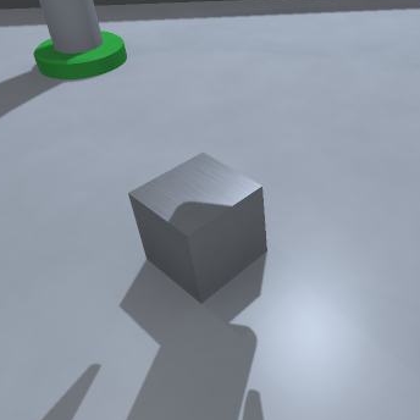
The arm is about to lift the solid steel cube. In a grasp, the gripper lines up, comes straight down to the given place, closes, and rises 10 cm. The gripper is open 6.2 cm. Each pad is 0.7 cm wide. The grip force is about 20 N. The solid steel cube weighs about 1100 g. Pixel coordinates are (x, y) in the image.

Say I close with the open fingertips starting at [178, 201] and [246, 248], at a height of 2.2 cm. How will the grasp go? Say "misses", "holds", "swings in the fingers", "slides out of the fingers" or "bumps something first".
holds
